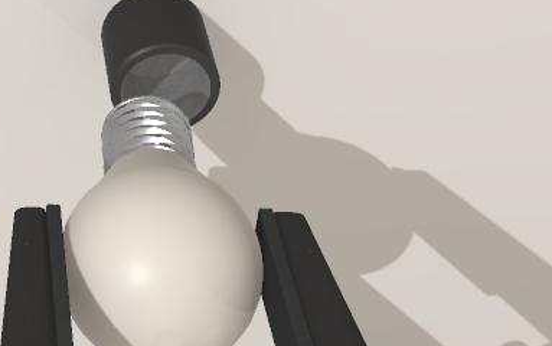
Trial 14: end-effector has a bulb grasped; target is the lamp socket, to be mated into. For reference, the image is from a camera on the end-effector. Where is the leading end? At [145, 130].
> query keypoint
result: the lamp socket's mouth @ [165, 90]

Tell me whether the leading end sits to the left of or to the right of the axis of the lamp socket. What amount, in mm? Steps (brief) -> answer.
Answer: Leading end at [145, 130], lamp socket at [165, 90]
Gap along the axis ≈ 9.3 mm
Pushed straight in, it lands at [137, 88]
Its miss has a component of 26.7 px left
Scale that way ≈ 7.26 px/mm
Offset = 26.7 / 7.26 = 3.7 mm
Answer: Left, 3.7 mm
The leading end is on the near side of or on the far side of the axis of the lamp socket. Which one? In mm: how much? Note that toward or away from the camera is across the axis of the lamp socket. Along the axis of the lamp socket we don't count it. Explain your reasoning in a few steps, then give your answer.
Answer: Leading end at [145, 130], lamp socket at [165, 90]
Gap along the axis ≈ 9.3 mm
Pushed straight in, it lands at [137, 88]
Its miss has a component of 7.3 px to the near side
Scale that way ≈ 5.83 px/mm
Offset = 7.3 / 5.83 = 1.3 mm
Answer: Near side, 1.3 mm
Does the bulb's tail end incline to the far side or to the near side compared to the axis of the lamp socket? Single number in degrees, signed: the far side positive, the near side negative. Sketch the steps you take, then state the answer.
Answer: If it were straight, the bulb would be seen about 38° from end-on
It's seen about 37° from end-on
Its tail end leans 38 - 37 = 1° to the near side, so its leading end points to the far side
Answer: -1
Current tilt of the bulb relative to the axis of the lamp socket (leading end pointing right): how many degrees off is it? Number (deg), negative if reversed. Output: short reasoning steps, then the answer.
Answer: Leading end at [145, 130]
30 mm back along its center line: [161, 289]
If it were straight, that would be at [177, 294]
The difference has a component of 14.3 px left
At about 8.9 px/mm, that's 14.3 / 8.9 = 1.6 mm
Its tail end leans asin(1.6 / 30) = 3° that way, so its leading end points right
Answer: 3
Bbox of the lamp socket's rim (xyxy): [120, 53, 210, 126]
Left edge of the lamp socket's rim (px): [121, 99]
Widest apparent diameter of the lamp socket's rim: 91 px
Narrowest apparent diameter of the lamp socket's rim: 72 px
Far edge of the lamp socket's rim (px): [172, 125]
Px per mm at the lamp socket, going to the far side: 5.8
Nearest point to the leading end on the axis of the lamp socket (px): [174, 132]
